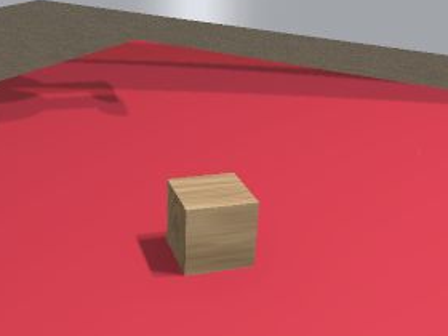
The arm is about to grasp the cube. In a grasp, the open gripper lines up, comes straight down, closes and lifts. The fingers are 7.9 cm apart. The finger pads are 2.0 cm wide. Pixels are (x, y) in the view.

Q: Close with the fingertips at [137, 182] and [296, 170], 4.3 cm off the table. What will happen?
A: The fingers miss it, and close on air.
